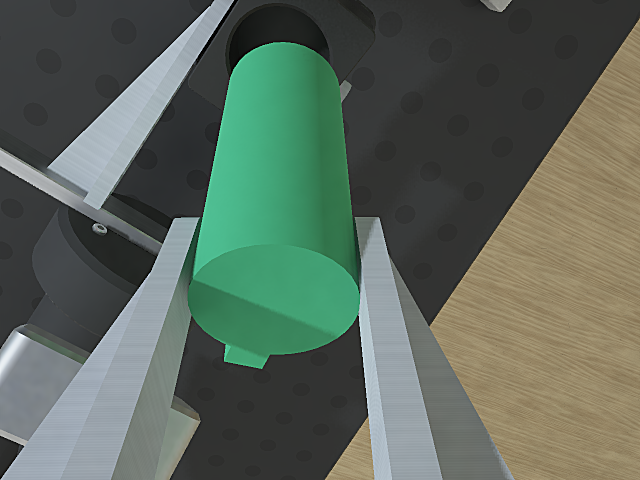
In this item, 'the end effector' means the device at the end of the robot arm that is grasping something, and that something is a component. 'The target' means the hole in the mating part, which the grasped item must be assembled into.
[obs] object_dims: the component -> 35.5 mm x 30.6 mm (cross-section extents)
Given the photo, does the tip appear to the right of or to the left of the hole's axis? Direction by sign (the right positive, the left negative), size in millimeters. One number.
+4

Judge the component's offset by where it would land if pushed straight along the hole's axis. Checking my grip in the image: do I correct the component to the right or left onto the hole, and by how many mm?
Left, 4 mm

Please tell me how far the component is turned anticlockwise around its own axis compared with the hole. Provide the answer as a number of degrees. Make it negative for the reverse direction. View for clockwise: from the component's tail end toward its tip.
+16

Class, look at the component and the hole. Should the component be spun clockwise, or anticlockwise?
clockwise

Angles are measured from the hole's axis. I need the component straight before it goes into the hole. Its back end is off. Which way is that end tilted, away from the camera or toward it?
Away from the camera.

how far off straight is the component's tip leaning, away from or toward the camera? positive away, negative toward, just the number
-11°

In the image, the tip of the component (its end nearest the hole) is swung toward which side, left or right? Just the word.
left

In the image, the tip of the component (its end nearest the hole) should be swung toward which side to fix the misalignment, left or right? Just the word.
right

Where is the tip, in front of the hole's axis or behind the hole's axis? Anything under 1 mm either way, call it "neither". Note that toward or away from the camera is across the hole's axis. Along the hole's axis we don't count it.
behind

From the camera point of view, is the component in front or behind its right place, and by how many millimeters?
Behind, 3 mm

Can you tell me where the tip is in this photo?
(284, 96)

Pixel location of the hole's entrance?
(279, 61)

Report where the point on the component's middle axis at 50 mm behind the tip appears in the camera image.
(278, 217)

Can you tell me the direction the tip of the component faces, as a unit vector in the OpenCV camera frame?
[-0.02, -0.70, 0.72]

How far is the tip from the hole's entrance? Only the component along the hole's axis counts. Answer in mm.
Can't tell exactly from nearly end-on: about 13 to 31 mm. A side view would help.

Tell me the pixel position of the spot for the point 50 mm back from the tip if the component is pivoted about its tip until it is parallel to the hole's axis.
(266, 172)

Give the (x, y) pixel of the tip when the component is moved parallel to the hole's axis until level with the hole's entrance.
(289, 75)
